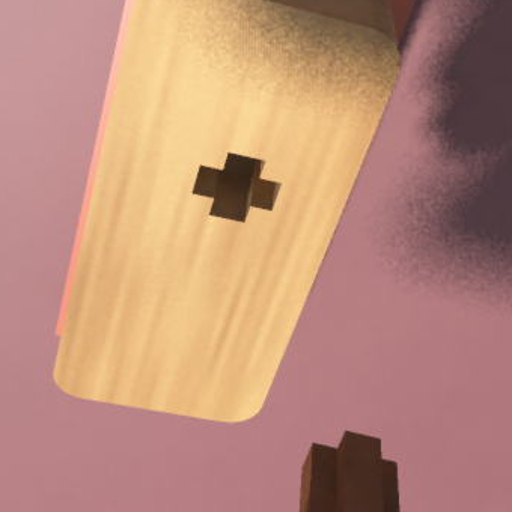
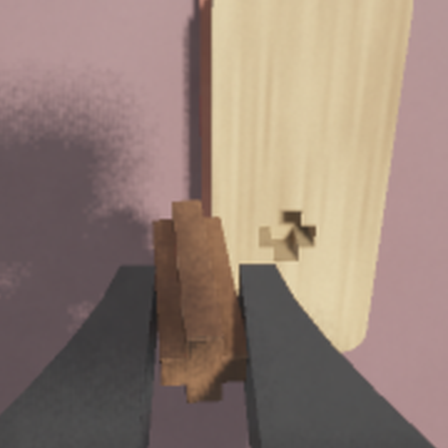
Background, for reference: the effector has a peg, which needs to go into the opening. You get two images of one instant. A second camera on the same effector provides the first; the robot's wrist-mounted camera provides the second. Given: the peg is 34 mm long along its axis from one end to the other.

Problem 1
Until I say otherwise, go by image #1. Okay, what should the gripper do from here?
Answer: Tilt the peg's rear end 3° right and 6° to the far side, pivoting on its tip. Shift the peg 15.7 mm left and 20.0 mm to the near side. Then guide it straight in.
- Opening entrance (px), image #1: (236, 188)
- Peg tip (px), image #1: (349, 462)
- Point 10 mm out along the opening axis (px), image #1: (230, 238)
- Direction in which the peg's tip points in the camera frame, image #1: [0.00, -0.41, 0.91]
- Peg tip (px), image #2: (186, 229)
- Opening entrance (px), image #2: (287, 236)
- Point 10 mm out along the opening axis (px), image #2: (293, 259)
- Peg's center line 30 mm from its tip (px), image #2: (202, 350)
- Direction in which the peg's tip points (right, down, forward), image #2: [-0.05, -0.60, 0.80]
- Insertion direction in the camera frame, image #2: [0.03, -0.52, 0.85]
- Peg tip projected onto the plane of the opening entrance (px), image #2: (187, 167)
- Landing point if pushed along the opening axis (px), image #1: (341, 292)

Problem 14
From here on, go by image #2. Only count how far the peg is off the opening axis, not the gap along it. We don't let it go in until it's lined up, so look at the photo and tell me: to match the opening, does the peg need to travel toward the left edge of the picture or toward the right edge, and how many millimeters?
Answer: Toward the right edge, 17.8 mm

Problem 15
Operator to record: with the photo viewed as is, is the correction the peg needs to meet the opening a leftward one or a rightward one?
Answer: Rightward

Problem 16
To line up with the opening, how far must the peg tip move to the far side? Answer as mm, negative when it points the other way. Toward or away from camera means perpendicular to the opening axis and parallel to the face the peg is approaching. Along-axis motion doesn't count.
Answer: 18.1

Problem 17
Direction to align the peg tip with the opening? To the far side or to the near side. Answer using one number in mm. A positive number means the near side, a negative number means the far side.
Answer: -18.1
